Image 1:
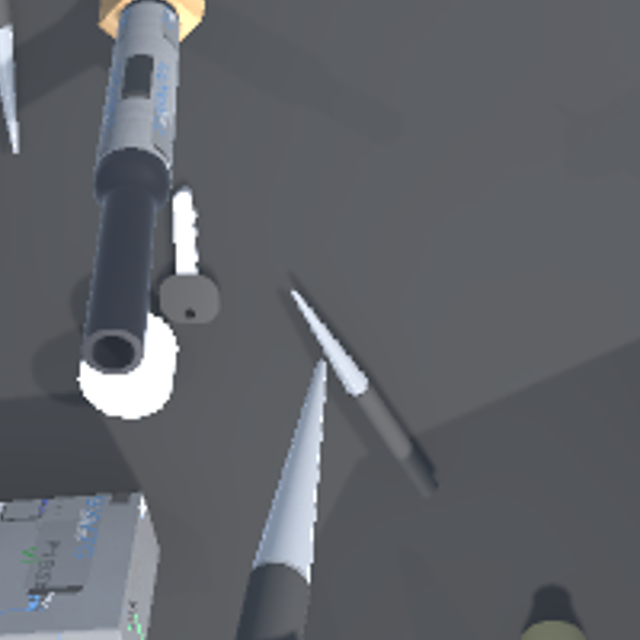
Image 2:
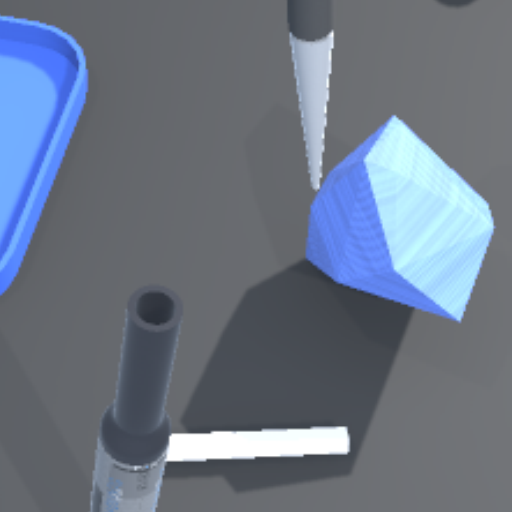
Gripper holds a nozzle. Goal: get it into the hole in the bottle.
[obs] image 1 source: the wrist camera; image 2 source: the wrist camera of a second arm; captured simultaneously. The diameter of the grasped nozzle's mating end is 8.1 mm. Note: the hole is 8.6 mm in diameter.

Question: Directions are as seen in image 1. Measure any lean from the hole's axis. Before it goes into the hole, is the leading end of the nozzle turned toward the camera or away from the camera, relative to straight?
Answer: away
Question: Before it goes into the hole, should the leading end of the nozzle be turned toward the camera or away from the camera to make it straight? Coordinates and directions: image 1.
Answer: toward
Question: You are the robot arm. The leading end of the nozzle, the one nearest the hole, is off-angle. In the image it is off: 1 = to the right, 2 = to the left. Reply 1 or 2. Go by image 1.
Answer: 1
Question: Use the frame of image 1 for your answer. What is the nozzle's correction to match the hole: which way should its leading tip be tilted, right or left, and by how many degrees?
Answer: Left, 12.0 degrees
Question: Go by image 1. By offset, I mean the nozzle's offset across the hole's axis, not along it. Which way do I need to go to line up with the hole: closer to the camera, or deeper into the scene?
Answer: Deeper into the scene.
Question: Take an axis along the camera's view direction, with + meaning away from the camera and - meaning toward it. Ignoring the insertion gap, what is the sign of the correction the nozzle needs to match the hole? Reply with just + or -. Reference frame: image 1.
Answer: +
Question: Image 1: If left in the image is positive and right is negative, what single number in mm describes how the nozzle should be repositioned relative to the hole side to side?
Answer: +38.0 mm
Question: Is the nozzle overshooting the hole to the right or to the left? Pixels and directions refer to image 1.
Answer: right
